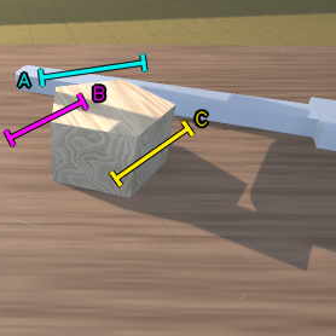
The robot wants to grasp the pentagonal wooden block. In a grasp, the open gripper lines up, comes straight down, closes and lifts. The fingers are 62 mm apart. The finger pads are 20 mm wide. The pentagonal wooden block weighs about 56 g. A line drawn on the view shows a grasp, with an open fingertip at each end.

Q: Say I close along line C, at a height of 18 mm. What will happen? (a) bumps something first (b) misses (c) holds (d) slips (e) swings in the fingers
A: c
